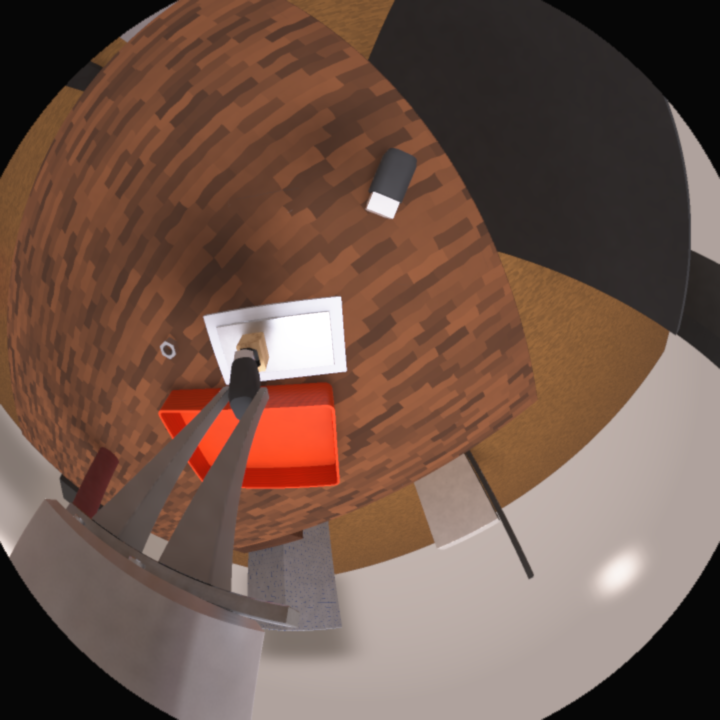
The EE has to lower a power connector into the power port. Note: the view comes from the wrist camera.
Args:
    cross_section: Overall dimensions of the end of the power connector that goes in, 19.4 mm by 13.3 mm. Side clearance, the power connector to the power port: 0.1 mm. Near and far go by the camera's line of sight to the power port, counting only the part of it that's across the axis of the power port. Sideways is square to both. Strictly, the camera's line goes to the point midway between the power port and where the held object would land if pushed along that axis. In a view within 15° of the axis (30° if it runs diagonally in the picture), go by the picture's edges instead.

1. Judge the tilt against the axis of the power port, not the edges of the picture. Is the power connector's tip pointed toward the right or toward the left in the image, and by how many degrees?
Toward the left, 12°
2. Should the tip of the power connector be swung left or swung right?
It should be swung right.
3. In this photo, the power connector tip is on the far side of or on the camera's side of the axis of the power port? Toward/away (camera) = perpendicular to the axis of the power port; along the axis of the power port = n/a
Camera's side
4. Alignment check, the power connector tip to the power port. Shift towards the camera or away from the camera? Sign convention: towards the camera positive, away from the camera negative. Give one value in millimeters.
-2
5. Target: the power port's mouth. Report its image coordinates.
(250, 358)
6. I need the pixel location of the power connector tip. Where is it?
(246, 360)
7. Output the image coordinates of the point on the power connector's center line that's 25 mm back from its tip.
(245, 382)
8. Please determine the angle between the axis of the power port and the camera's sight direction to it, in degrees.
34
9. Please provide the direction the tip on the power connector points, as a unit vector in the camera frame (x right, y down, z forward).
[-0.32, -0.58, 0.75]
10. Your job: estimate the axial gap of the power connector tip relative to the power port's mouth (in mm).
7
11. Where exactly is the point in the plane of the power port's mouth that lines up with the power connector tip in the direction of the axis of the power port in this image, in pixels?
(248, 355)
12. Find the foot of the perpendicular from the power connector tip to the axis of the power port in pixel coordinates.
(248, 363)
